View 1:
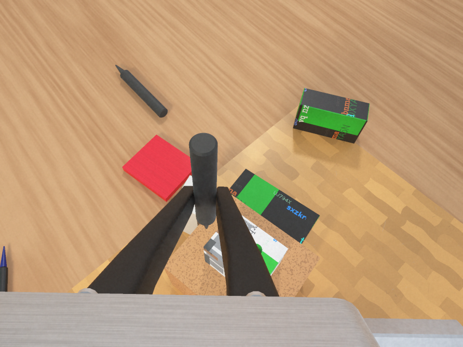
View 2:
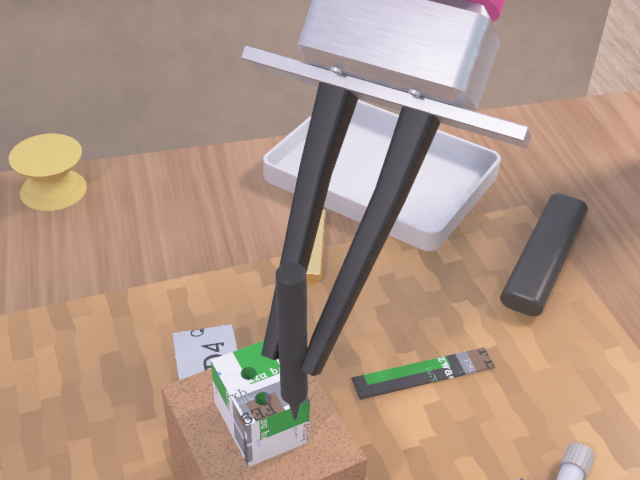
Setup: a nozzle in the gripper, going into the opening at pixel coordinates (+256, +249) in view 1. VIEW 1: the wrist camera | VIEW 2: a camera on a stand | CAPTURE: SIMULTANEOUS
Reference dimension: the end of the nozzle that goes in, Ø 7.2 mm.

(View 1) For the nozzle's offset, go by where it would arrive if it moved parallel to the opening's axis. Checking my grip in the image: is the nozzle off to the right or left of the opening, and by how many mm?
Left, 32.7 mm
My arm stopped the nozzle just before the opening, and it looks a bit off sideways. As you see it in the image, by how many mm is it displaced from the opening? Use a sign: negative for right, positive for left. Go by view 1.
+32.7 mm
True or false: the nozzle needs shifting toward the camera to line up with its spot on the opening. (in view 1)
True
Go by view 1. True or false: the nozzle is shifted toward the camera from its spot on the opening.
False
